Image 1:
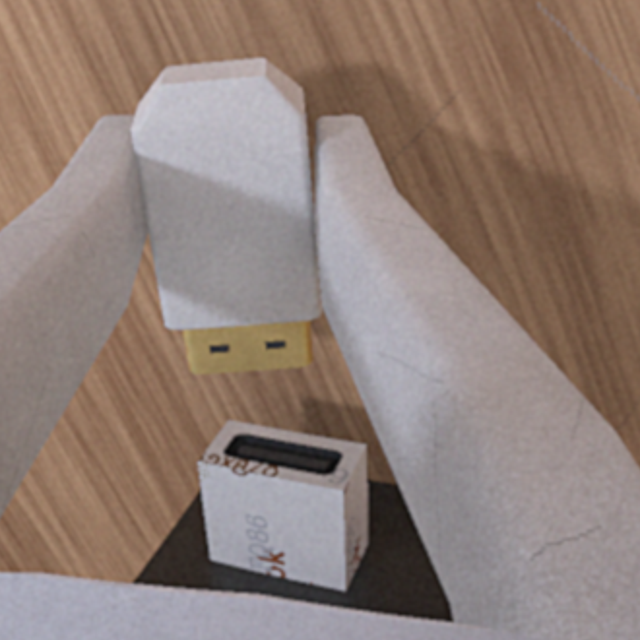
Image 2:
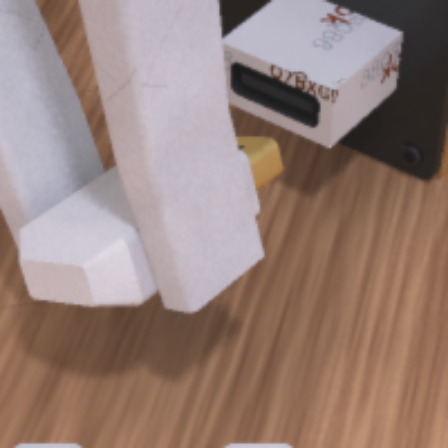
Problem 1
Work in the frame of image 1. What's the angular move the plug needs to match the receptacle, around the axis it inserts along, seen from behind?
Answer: 22 degrees clockwise

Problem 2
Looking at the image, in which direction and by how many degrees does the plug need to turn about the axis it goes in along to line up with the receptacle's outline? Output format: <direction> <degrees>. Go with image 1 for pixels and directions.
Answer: clockwise 22

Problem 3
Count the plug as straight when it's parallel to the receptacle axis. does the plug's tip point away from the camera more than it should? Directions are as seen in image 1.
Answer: yes

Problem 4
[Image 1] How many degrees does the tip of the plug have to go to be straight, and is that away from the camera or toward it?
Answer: 5°, toward the camera

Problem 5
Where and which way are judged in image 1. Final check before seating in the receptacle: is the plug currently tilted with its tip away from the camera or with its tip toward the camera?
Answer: It is tilted with its tip 5° away from the camera.

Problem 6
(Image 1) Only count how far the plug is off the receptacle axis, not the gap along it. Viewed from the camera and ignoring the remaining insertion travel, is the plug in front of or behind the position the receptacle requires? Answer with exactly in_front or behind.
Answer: behind

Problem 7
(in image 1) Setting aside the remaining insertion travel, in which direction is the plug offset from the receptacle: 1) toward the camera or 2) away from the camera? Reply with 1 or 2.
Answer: 2

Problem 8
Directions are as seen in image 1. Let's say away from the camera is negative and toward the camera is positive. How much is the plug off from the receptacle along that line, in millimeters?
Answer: -2.3 mm

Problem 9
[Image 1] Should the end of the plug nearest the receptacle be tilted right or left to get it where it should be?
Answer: left

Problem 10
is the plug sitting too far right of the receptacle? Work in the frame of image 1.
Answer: no

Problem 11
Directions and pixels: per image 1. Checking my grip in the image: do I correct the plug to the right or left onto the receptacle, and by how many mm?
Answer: Right, 4.2 mm

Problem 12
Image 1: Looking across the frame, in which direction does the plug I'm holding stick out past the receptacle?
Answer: To the left.
